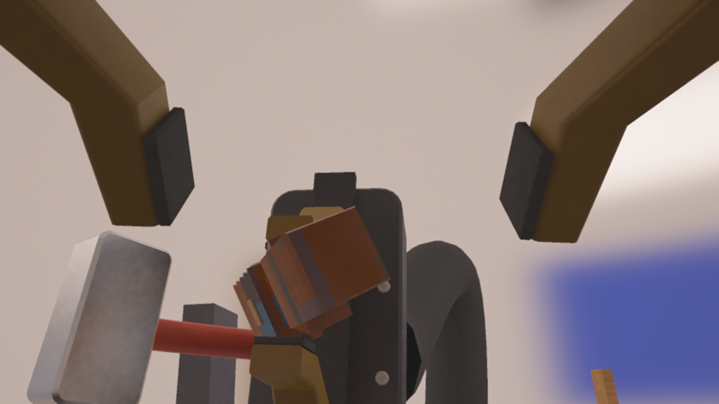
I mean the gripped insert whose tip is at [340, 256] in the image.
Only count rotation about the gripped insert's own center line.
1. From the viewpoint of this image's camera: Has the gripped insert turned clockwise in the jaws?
No
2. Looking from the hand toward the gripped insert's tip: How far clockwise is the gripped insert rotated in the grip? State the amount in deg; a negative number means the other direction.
31
